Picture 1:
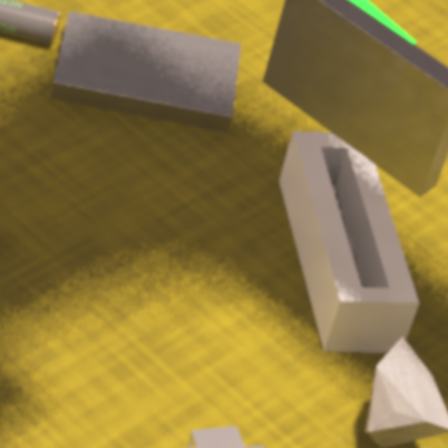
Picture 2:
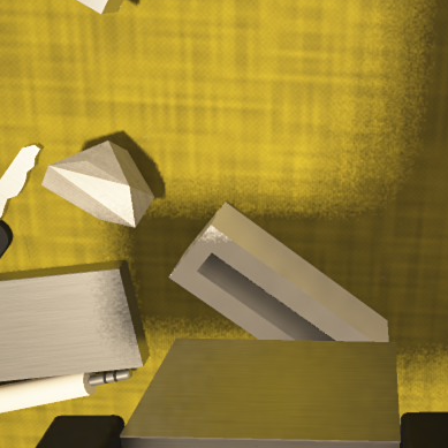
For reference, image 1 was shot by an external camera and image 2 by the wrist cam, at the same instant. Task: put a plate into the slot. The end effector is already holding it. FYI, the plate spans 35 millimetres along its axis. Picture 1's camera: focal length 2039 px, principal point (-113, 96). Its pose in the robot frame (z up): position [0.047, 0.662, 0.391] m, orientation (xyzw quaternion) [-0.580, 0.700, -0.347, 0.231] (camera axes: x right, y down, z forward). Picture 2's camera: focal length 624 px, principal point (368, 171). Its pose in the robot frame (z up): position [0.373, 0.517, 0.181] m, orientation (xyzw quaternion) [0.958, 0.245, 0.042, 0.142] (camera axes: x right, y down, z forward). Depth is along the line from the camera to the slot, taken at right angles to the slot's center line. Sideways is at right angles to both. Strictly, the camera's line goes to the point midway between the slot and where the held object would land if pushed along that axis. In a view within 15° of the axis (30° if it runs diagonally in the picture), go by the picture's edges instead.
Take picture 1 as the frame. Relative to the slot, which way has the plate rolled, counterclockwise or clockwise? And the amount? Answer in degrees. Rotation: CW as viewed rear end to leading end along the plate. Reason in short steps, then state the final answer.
Across its leading end, its midline runs from (270, 77) to (427, 192)
Matched to the slot, that would run from (327, 65) to (368, 206)
So it's rolled about 39° counterclockwise
So: counterclockwise, 39°
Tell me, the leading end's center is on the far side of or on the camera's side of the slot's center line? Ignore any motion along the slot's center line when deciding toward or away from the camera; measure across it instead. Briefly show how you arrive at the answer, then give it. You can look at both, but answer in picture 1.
Picture 1: leading end at (346, 133), slot at (353, 214)
Picture 2: leading end at (286, 351), slot at (280, 315)
Let g be the gap along the axis, d the offset away from picture 1's camera, and s the offset to the right in picture 1
s ≈ -8.0 mm
In picture 1 it looks 19.6 mm out along the axis: 0.75 g + 0.66 d + 0.01 s = 19.6
In picture 2 it looks 3.5 mm across the axis (right is positive): 0.67 d - 0.75 s = 3.5
Solving: g = 29.5 mm, d = -3.7 mm
So: camera's side
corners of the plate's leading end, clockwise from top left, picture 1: (262, 82), (278, 72), (435, 186), (419, 197)
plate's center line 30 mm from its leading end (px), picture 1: (375, 46)
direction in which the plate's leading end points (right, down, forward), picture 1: [-0.08, 0.74, 0.67]
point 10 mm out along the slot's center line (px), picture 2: (275, 334)
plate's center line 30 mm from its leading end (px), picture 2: (264, 435)
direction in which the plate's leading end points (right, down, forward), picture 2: [0.01, -0.28, 0.96]
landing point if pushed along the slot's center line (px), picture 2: (297, 293)
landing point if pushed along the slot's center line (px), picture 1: (322, 214)
